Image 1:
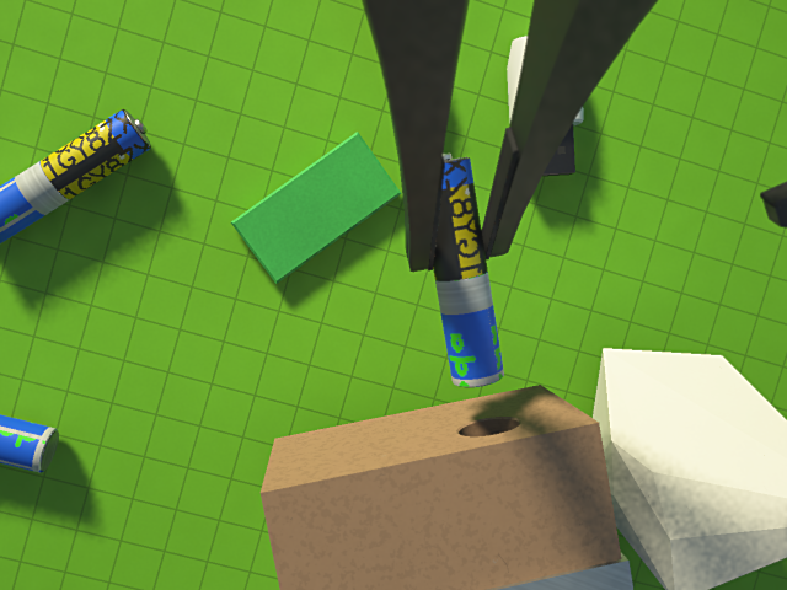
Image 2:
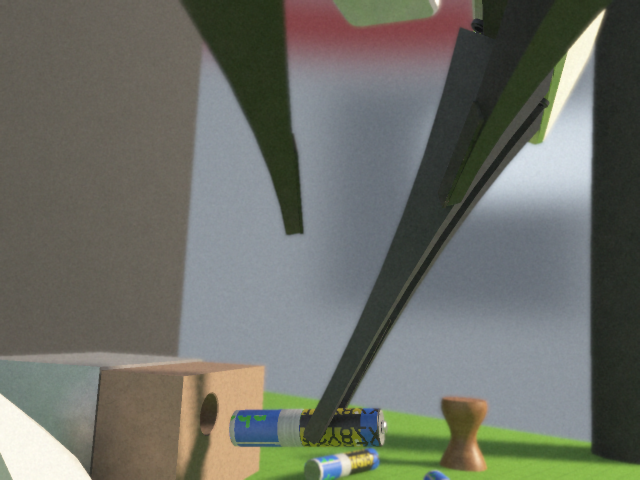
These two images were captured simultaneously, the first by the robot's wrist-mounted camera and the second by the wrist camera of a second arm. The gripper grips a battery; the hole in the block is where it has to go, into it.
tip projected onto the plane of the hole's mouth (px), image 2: (208, 425)
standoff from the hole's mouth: 8.8 mm
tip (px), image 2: (235, 428)
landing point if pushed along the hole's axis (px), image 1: (486, 422)
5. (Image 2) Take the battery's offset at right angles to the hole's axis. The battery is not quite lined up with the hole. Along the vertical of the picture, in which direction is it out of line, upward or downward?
Downward
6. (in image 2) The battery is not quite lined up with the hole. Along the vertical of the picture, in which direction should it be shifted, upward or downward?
Upward
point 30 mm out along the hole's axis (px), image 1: (462, 277)
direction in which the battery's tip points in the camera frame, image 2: [-0.96, 0.08, 0.25]
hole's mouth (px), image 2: (209, 413)
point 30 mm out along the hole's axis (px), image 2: (304, 422)
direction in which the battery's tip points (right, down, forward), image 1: [0.18, 0.97, 0.17]
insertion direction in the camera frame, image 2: [-0.96, -0.01, 0.27]
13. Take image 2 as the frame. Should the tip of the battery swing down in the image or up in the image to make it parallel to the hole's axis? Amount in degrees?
5.3 degrees up
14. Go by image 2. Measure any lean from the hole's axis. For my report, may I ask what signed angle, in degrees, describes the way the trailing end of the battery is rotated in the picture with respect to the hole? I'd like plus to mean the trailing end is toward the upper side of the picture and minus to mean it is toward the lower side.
+5.3°
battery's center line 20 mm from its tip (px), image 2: (299, 427)
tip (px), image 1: (478, 379)
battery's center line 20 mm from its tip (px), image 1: (462, 283)
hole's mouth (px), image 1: (488, 426)
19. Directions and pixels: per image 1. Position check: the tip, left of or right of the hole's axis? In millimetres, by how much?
0.4 mm left
